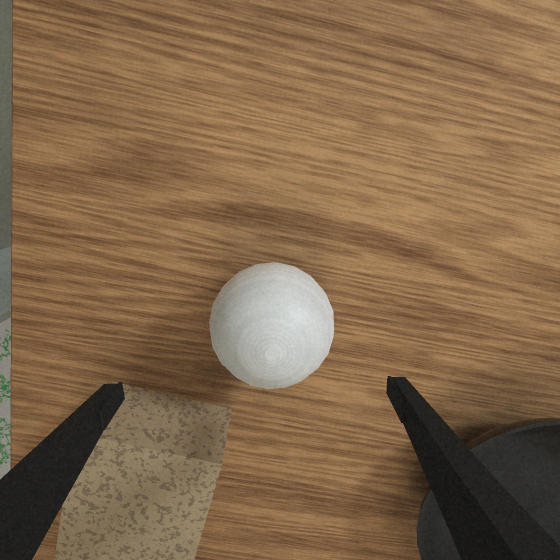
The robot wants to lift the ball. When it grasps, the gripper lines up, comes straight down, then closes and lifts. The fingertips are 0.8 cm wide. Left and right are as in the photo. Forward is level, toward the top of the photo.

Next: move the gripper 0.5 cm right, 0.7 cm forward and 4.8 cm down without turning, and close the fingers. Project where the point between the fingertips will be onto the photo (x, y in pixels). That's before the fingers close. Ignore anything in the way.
(269, 324)

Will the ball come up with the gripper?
Yes

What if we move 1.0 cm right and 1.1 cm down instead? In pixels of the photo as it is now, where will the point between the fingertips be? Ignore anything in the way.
(279, 373)

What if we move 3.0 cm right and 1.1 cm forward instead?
(327, 362)

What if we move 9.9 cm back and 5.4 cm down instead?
(262, 474)

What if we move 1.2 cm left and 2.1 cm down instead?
(232, 361)
